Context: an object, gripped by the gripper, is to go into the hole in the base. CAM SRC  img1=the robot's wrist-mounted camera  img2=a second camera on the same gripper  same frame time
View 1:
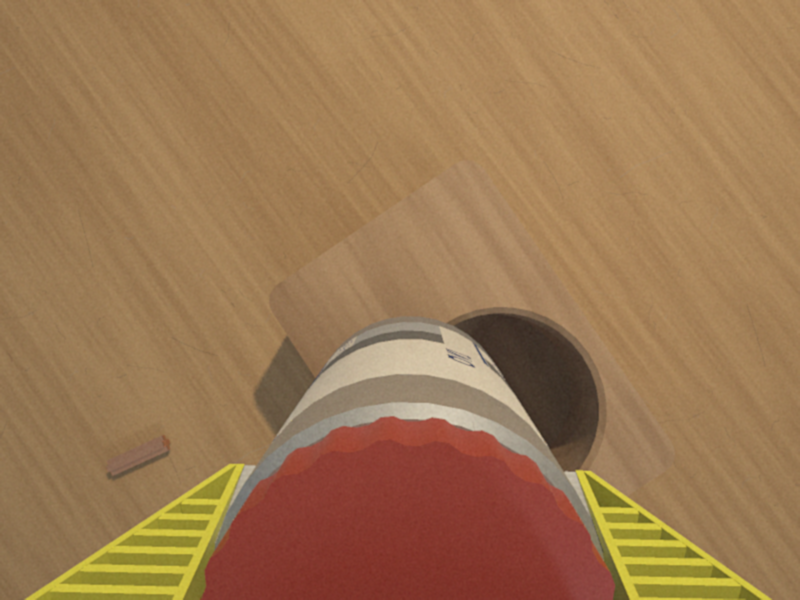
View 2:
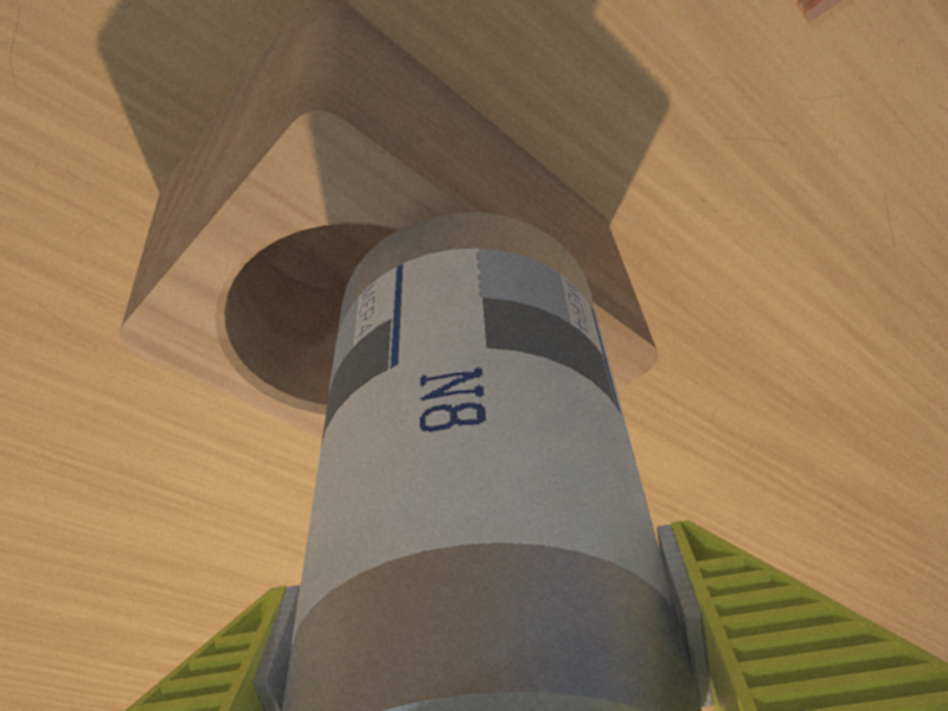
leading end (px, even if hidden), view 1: (410, 410)
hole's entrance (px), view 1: (501, 410)
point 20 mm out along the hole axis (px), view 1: (507, 419)
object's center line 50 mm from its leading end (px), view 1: (409, 460)
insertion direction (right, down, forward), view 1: [0.06, 0.03, 1.00]
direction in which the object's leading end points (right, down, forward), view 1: [0.02, -0.09, 1.00]
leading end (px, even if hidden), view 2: (467, 318)
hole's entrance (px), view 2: (352, 330)
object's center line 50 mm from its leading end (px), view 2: (475, 463)
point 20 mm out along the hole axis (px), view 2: (352, 386)
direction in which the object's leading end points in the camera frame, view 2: [-0.04, -0.63, 0.77]
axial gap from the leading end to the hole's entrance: 5 mm
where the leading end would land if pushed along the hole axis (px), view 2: (465, 303)
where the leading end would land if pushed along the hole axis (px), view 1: (411, 408)

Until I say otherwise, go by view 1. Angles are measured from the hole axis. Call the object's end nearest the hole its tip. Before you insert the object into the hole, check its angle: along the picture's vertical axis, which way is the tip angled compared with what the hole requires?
Up

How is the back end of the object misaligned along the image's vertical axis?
Tilted down

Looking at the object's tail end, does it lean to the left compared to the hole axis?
no

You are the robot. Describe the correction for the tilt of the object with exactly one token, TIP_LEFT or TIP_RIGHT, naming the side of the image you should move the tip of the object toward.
TIP_RIGHT

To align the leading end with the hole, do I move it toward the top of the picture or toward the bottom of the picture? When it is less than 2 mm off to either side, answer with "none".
none

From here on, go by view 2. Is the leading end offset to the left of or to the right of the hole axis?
right

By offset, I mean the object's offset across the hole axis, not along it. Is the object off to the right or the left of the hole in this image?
The right
